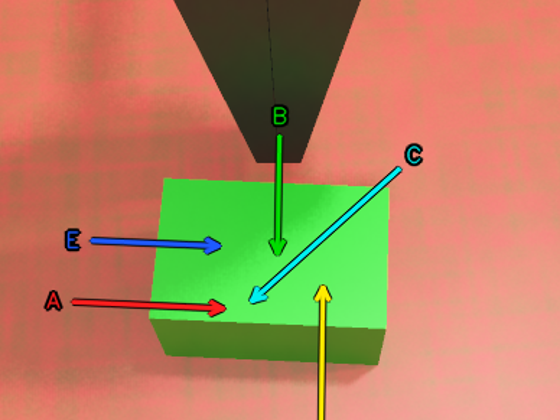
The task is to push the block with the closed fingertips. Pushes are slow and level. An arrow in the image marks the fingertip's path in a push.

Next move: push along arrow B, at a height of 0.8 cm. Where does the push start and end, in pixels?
From (279, 136) to (277, 252)

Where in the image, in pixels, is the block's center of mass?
(274, 274)

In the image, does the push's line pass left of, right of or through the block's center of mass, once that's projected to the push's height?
Through it

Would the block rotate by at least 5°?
No
